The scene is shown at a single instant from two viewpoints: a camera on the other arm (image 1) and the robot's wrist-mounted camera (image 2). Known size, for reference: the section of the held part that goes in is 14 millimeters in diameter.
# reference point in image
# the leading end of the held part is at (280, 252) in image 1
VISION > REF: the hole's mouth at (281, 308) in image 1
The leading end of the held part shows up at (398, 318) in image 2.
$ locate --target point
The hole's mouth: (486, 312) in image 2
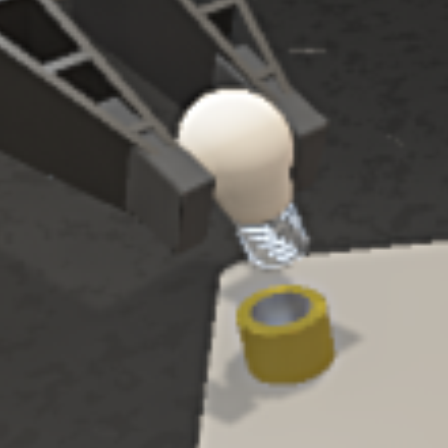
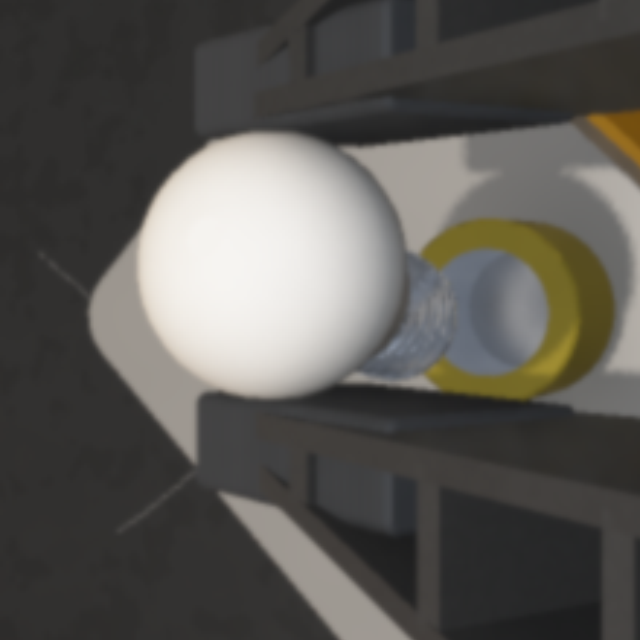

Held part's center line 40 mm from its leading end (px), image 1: (217, 104)
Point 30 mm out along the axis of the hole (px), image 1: (258, 197)
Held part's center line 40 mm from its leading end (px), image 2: (210, 239)
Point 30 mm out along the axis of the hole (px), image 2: (378, 321)
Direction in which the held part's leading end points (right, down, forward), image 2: [0.48, 0.20, 0.85]
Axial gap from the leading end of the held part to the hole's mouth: 16.7 mm
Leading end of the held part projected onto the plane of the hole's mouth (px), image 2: (455, 313)
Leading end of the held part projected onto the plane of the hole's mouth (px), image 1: (292, 313)
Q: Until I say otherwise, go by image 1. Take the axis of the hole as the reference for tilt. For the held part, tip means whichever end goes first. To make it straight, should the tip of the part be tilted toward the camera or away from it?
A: The tip should be tilted 6.2° toward the camera.
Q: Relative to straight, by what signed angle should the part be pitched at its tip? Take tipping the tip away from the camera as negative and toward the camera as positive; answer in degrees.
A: +6.2°
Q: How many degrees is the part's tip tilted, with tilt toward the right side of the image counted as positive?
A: 9.4°
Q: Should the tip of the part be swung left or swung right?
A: It should be swung left.
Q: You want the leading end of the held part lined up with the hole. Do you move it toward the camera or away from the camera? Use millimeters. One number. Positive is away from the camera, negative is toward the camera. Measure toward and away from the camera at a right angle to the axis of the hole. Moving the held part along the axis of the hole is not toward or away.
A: 2.9
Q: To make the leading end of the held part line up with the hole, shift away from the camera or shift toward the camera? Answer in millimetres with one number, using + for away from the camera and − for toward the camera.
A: 2.9
